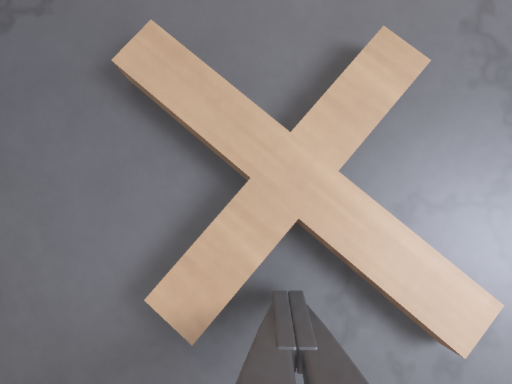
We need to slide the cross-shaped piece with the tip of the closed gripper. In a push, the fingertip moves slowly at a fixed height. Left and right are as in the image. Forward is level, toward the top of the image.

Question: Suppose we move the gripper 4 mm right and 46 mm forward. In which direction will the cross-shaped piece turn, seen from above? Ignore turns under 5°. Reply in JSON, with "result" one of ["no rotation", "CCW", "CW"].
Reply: {"result": "no rotation"}
